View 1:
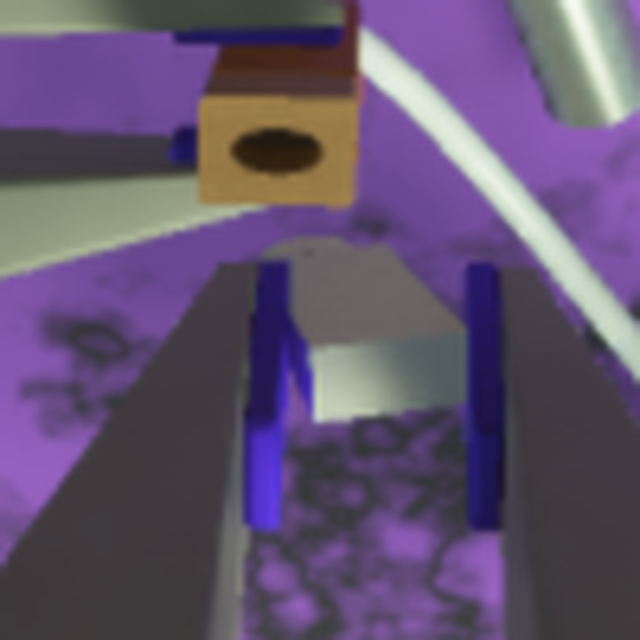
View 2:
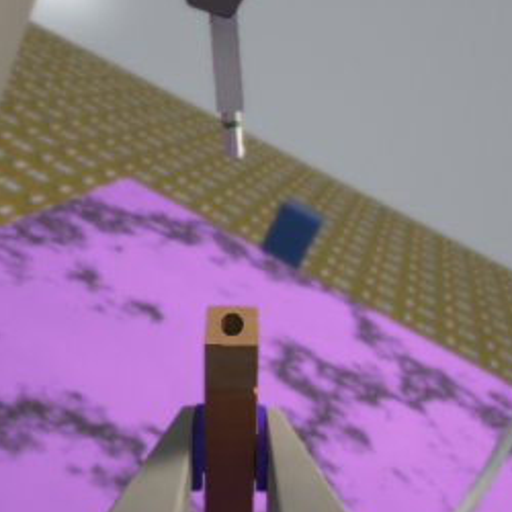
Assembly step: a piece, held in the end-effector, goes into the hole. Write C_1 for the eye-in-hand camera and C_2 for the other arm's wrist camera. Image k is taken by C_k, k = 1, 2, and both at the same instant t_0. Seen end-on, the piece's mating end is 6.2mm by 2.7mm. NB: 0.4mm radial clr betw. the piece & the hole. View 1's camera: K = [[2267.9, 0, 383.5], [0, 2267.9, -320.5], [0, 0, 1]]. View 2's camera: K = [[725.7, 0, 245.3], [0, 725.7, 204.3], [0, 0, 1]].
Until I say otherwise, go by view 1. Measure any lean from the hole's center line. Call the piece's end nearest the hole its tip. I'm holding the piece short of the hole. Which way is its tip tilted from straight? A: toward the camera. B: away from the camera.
B

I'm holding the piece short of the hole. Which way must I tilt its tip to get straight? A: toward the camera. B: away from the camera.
A

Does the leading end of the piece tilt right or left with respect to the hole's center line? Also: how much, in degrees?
10° left

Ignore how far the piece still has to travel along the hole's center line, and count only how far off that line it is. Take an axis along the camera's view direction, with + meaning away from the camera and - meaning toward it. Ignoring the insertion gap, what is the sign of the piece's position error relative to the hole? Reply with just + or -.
-
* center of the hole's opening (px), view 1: [277, 151]
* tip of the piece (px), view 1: [307, 256]
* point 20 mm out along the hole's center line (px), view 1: [262, 230]
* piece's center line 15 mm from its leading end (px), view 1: [346, 311]
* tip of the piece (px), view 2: [233, 156]
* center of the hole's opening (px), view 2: [231, 324]
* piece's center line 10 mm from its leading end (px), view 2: [228, 86]
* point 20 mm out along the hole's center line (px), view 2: [234, 202]
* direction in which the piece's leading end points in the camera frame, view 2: [0.08, 0.98, 0.18]
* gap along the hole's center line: 2.61 cm
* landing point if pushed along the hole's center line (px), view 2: [230, 313]
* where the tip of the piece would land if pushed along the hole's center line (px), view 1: [319, 149]

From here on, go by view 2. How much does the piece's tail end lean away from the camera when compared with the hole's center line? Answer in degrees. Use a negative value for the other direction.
+11

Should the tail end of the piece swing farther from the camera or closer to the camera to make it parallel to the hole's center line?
closer
